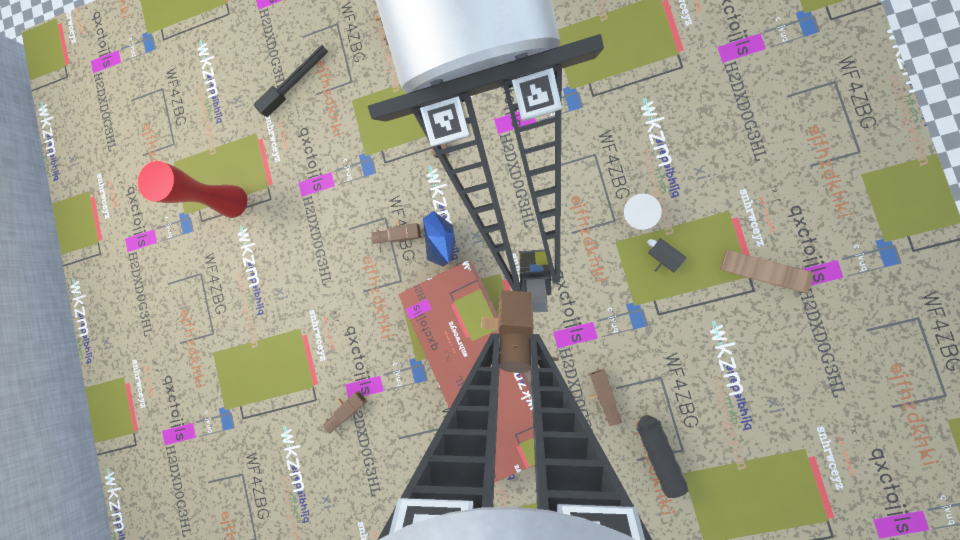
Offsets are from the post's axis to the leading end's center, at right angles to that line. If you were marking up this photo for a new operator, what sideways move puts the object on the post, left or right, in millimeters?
Right, 9.3 mm

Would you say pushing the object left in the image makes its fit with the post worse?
Yes

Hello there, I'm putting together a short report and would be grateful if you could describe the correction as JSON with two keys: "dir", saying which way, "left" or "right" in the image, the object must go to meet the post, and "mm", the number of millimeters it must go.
{"dir": "right", "mm": 9.3}

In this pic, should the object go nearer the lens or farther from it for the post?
Farther

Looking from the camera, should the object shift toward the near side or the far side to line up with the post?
Far side

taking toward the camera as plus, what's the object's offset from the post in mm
+2.8 mm

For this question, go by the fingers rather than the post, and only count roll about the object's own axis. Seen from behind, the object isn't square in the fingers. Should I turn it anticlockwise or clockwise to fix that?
anticlockwise

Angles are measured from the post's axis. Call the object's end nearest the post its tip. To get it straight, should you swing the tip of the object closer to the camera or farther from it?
farther

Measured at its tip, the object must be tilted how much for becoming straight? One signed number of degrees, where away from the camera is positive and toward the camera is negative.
+6°

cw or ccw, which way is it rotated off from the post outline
cw

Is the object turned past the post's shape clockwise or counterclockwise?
clockwise

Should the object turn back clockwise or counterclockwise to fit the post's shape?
counterclockwise
